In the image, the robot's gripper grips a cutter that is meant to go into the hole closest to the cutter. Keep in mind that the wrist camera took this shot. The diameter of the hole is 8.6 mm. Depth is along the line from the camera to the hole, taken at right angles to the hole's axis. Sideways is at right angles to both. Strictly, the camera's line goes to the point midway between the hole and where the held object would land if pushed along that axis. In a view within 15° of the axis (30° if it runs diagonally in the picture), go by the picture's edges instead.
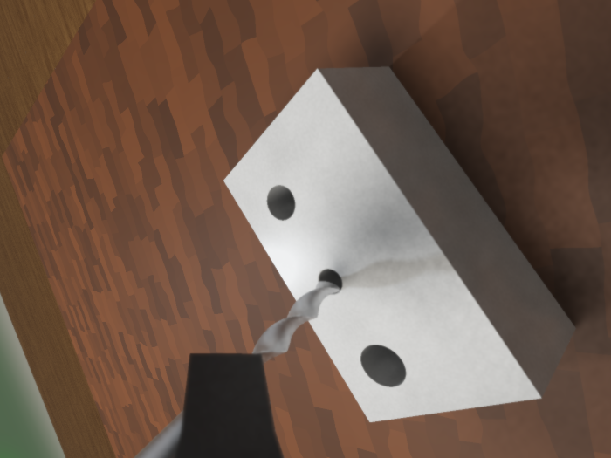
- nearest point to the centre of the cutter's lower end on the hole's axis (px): x=326, y=283
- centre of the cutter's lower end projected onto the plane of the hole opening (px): x=331, y=284
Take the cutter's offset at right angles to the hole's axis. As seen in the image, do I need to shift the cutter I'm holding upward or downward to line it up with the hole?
upward
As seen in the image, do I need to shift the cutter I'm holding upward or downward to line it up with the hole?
upward
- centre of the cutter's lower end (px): x=328, y=286
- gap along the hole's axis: 1.8 mm
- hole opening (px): x=329, y=281
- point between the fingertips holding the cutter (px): x=225, y=388
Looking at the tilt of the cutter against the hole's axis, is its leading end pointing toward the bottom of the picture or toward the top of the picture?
up
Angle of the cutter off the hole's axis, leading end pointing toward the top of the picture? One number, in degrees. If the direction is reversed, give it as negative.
8
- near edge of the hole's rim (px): x=339, y=276
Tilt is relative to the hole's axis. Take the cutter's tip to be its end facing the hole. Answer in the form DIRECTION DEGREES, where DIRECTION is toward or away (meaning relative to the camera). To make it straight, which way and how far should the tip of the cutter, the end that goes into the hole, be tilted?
toward 7
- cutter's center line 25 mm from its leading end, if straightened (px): x=279, y=316
